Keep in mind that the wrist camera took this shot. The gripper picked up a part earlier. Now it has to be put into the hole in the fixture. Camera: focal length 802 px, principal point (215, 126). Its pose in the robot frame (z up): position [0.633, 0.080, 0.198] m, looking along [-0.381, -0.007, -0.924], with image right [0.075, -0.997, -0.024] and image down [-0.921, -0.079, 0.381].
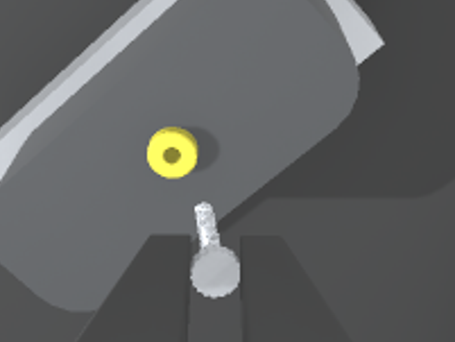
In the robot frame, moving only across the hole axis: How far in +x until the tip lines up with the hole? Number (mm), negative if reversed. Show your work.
Move right ≈ -6.8 mm, along [-0.05, -1.00, 0.00]
Move away from the camera ≈ 2.4 mm, along [-1.00, 0.05, 0.00]
x: -6.8 × -0.05 + 2.4 × -1.0 = -2.1 mm
Answer: -2.1

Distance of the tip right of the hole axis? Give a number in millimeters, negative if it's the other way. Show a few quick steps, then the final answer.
Tip at (203, 210), hole at (172, 156)
Gap along the axis ≈ 24.8 mm
Pushed straight in, it lands at (208, 149)
Its miss has a component of 35.1 px right
Scale that way ≈ 5.13 px/mm
Offset = 35.1 / 5.13 = 6.8 mm
Answer: 6.8

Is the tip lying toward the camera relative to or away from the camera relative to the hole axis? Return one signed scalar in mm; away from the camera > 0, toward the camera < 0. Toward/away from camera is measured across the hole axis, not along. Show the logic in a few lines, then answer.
Tip at (203, 210), hole at (172, 156)
Gap along the axis ≈ 24.8 mm
Pushed straight in, it lands at (208, 149)
Its miss has a component of 11.2 px toward the camera
Scale that way ≈ 4.68 px/mm
Offset = 11.2 / 4.68 = 2.4 mm
Answer: -2.4

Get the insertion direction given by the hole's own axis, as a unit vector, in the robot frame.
[0.00, 0.00, -1.00]

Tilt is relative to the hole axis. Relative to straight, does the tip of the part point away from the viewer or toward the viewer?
away

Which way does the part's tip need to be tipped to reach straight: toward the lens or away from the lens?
Toward the lens, by 6°.

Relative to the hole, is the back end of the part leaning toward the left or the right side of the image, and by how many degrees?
Toward the right side, 6 degrees

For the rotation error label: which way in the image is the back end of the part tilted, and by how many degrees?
Right, 6°

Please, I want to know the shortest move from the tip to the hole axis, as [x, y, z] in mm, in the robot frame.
[-2.0, 6.9, 0.0]

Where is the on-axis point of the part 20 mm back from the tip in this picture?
(214, 266)

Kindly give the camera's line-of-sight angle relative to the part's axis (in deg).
24 degrees

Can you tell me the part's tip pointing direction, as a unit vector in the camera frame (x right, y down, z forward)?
[-0.09, -0.30, 0.95]

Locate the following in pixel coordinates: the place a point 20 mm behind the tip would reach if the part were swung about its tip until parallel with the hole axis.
(198, 277)
